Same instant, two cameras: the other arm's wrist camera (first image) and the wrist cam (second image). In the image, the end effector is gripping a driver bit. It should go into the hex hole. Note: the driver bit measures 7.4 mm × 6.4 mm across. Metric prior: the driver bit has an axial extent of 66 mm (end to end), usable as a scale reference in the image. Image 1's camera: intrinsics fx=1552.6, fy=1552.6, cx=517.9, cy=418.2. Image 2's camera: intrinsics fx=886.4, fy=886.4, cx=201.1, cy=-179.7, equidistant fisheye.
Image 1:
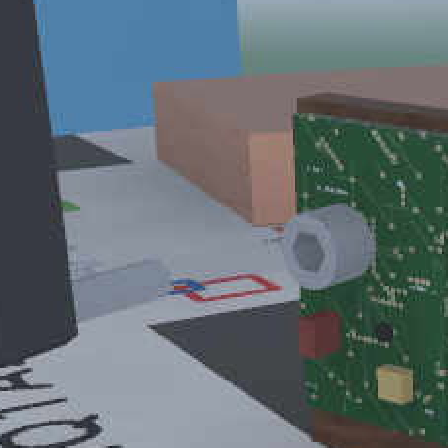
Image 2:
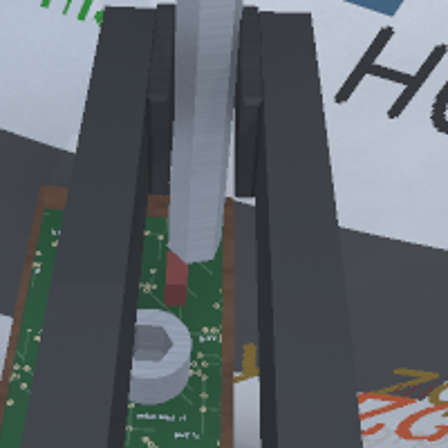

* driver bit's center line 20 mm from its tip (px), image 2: (200, 151)
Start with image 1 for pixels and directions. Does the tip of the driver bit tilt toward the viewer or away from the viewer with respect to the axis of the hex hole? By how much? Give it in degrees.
0°
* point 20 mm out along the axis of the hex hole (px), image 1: (227, 275)
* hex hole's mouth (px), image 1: (308, 252)
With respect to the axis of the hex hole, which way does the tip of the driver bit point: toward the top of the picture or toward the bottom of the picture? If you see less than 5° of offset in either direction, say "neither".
neither
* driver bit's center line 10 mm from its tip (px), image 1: (112, 291)
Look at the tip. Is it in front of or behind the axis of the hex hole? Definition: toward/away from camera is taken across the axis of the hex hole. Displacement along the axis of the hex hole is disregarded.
behind
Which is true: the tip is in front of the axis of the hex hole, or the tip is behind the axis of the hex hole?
behind
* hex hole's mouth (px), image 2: (148, 342)
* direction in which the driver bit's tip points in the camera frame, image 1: [0.59, -0.28, 0.76]
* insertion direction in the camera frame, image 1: [0.59, -0.28, 0.76]
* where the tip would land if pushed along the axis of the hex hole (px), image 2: (187, 348)
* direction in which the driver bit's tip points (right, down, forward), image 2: [-0.04, 0.90, 0.44]
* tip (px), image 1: (159, 277)
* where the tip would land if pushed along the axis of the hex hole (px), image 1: (282, 243)
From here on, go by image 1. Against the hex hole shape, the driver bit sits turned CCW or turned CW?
CCW
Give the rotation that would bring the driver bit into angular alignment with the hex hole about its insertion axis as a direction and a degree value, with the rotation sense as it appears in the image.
clockwise 14 deg
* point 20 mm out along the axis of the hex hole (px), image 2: (148, 277)
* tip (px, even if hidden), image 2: (194, 245)
